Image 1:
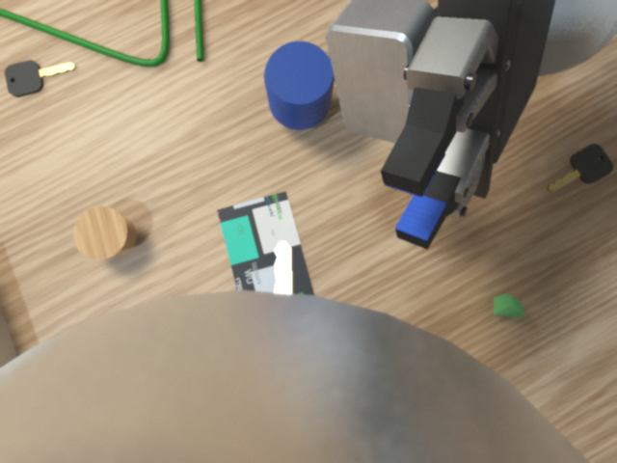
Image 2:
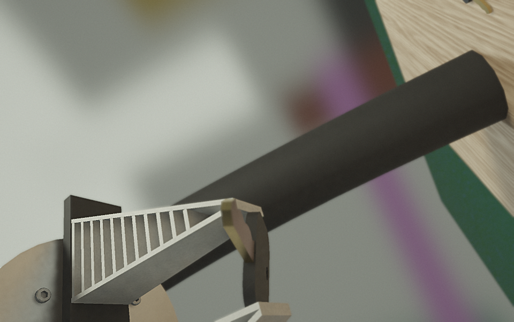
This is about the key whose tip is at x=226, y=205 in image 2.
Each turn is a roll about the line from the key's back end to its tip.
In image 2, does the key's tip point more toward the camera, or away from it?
toward
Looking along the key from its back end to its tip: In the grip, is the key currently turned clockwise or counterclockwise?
counterclockwise
